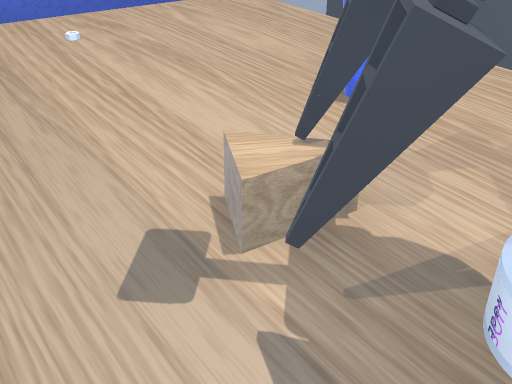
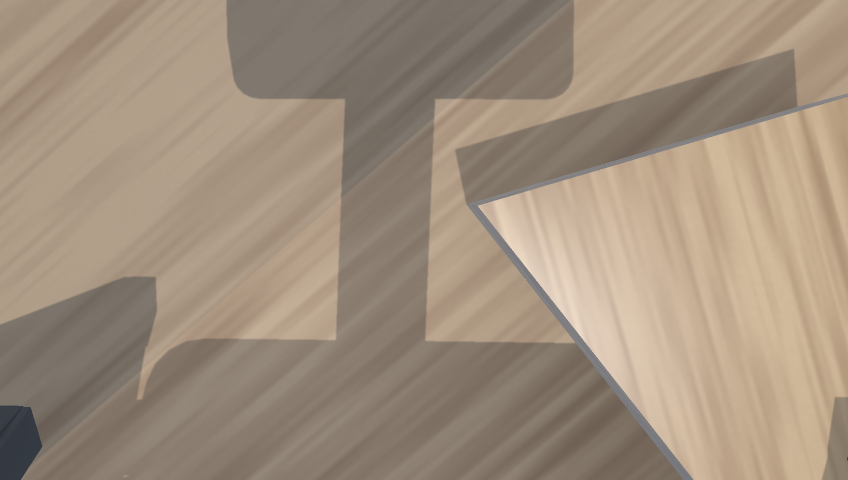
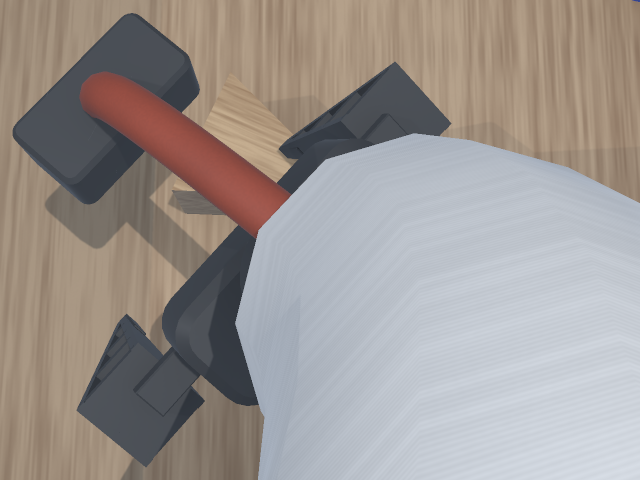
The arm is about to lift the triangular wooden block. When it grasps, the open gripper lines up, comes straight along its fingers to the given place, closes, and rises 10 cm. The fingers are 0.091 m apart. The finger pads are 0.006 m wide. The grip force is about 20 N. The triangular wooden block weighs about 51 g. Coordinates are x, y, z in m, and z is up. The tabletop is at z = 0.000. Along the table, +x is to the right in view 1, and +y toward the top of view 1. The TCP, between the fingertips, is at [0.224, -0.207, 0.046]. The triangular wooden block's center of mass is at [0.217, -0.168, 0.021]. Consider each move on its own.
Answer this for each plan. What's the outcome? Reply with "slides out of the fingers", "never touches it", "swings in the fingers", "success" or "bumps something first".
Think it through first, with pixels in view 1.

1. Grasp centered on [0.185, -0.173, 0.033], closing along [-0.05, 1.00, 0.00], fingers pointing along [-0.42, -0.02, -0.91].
Open fingertips: [215, 132] and [213, 217]
Their height above the table: 0.033 m
Way in: clear.
The fingers overlap it by 0.011 m from their tips.
They meet a corner or a slope.
That's too steep for friction to hold.
Answer: slides out of the fingers

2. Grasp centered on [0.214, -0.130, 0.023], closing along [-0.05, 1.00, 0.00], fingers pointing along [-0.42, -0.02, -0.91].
Open fingertips: [264, 120] and [275, 189]
Their height above the table: 0.023 m
Way in: a finger hits the triangular wooden block at [301, 160].
Answer: bumps something first
